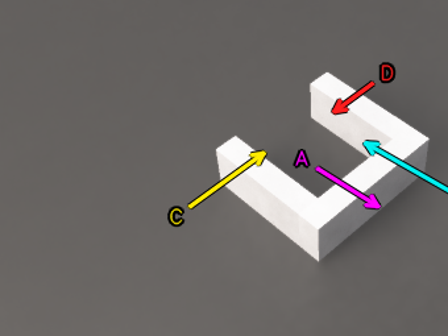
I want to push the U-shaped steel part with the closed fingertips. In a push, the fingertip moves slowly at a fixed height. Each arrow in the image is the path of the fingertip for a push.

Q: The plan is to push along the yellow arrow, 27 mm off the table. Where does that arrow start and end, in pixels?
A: From (190, 206) to (263, 153)

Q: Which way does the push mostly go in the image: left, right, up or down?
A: right

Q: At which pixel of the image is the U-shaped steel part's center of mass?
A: (334, 169)

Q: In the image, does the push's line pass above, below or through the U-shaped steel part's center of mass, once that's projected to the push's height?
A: Above it

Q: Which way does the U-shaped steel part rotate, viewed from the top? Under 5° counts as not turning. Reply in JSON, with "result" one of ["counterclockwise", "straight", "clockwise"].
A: {"result": "clockwise"}
